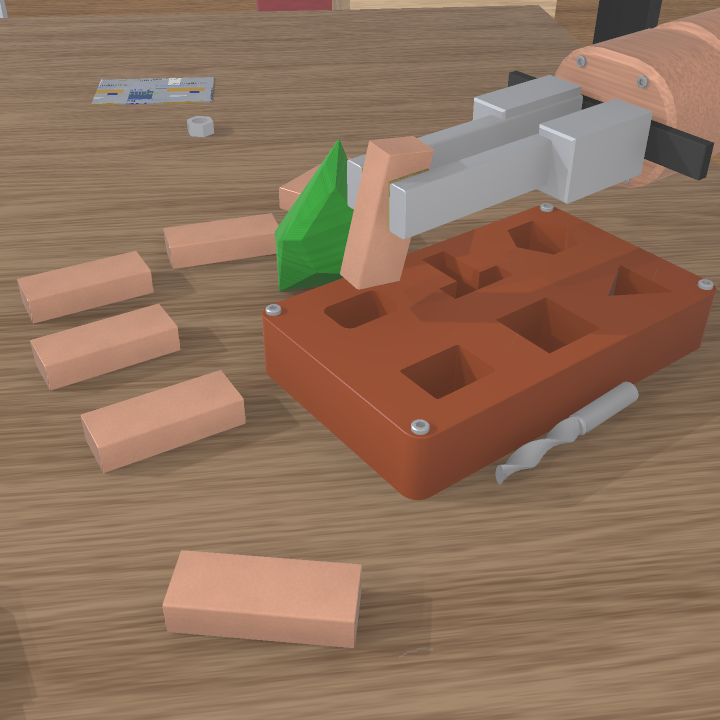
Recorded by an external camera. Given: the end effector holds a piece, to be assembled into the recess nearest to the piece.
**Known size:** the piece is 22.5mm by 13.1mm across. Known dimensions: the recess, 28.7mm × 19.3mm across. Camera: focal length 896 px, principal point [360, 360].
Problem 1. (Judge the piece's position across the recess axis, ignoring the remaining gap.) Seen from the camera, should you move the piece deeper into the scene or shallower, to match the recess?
Shallower

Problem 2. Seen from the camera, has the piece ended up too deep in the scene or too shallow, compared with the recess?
Too deep

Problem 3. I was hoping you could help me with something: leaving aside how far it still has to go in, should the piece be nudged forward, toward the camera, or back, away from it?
forward

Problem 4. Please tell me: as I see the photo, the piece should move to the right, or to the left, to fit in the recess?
To the left

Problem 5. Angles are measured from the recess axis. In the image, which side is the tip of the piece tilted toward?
Left

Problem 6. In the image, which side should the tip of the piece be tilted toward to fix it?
Right
